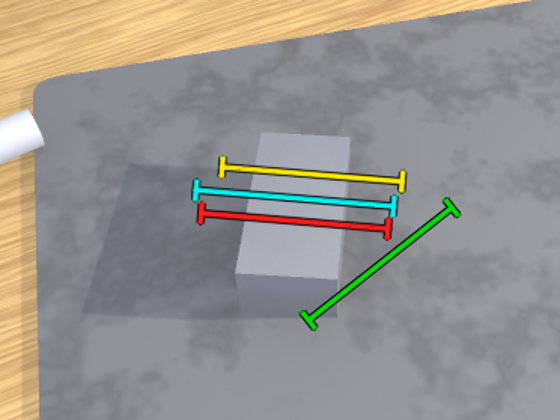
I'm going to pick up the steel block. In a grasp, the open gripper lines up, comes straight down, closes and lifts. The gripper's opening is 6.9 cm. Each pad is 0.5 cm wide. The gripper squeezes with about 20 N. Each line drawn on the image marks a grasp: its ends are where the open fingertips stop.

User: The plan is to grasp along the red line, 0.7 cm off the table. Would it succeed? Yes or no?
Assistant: Yes
